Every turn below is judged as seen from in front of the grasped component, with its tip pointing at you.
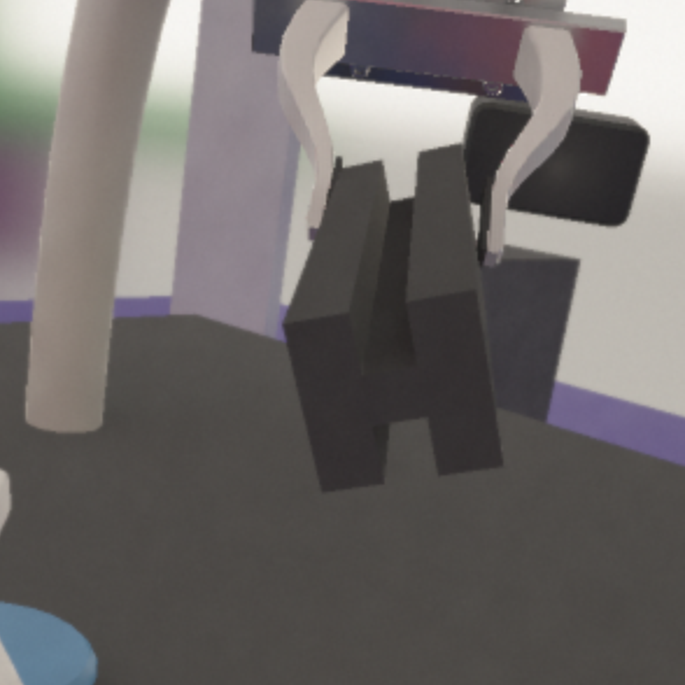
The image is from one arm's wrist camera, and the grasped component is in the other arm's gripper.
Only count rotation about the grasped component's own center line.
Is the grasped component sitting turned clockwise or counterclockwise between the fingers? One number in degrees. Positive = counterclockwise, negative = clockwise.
19
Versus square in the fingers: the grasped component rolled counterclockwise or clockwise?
counterclockwise
